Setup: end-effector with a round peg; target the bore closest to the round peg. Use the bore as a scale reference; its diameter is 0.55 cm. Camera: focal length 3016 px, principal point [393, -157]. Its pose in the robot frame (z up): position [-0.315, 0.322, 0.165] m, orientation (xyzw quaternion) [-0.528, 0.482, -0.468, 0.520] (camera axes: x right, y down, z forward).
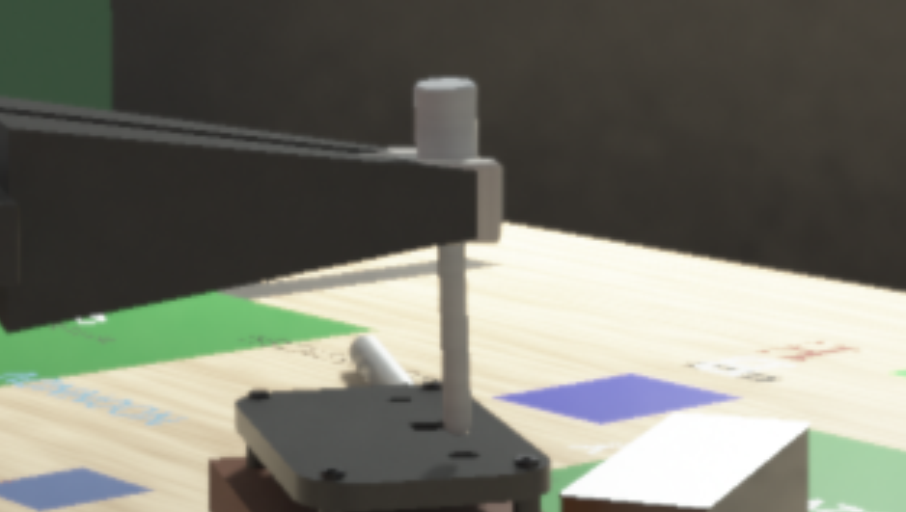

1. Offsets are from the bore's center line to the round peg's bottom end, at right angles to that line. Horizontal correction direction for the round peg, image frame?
right
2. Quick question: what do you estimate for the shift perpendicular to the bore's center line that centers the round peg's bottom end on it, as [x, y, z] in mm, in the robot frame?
[0.4, -0.8, 0.0]
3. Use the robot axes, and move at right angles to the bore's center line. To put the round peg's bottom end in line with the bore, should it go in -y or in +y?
-y
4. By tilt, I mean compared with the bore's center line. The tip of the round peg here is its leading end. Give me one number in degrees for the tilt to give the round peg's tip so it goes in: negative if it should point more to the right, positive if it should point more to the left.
+2°
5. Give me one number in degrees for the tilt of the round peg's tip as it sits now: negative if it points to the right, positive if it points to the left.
-2°
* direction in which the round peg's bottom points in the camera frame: [0.04, 0.99, 0.09]
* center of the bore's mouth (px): [463, 455]
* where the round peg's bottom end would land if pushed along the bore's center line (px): [458, 455]
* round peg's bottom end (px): [458, 435]
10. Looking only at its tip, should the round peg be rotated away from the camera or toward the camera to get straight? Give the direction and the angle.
Toward the camera, 4°
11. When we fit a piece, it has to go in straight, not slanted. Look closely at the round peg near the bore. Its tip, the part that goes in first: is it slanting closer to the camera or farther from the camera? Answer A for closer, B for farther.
B
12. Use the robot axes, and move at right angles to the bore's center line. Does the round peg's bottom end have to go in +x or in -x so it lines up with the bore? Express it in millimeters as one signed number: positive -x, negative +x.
0
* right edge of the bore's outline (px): [479, 455]
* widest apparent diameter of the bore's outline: 32 px
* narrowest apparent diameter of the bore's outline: 7 px
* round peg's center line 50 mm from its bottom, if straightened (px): [456, 144]
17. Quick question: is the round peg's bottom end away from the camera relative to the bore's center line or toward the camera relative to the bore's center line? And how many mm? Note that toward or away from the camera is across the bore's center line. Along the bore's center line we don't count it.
0 mm
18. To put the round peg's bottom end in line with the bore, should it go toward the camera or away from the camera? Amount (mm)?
0 mm
